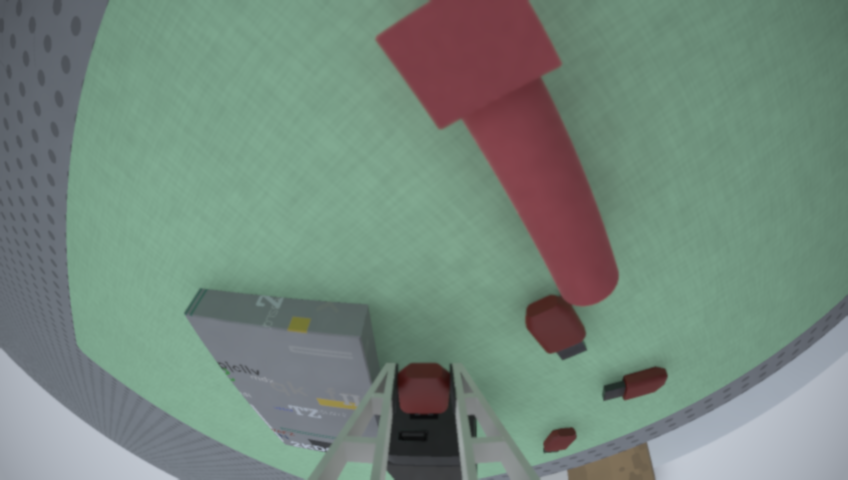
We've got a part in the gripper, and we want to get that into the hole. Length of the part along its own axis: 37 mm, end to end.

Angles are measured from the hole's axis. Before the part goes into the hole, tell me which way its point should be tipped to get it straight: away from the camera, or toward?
Toward
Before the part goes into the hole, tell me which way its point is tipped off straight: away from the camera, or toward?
Away
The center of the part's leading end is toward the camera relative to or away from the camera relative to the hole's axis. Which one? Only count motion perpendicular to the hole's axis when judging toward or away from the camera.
Away
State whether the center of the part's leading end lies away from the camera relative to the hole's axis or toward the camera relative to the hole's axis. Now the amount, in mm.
Away, 3.3 mm
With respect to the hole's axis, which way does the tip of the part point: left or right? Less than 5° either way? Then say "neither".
Left
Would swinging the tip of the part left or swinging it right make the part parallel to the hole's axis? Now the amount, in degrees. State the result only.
Right, 7°
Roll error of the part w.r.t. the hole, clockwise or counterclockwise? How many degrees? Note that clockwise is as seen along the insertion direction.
Counterclockwise, 4°
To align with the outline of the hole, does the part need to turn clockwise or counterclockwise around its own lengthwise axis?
Clockwise
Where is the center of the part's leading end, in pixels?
(423, 415)
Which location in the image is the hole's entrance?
(412, 435)
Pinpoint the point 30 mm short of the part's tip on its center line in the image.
(423, 380)
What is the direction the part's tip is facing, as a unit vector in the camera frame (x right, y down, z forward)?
[0.00, 0.80, 0.60]
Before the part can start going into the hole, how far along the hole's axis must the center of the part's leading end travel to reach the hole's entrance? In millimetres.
9.8 mm
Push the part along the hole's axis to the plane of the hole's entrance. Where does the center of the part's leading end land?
(426, 423)
